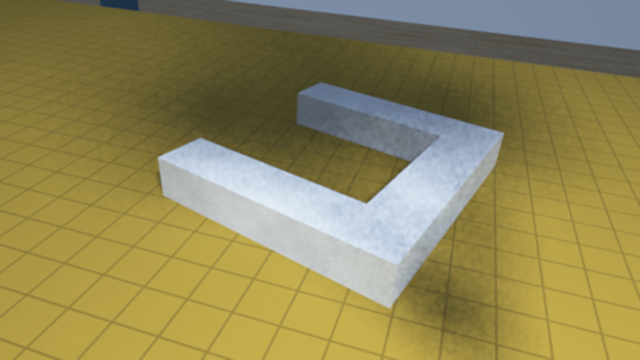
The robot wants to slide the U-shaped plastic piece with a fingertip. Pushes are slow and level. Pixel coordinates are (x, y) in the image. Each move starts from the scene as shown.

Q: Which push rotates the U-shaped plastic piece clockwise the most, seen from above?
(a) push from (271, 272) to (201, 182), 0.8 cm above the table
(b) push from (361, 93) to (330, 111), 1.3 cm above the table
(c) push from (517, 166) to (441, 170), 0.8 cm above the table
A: (a)
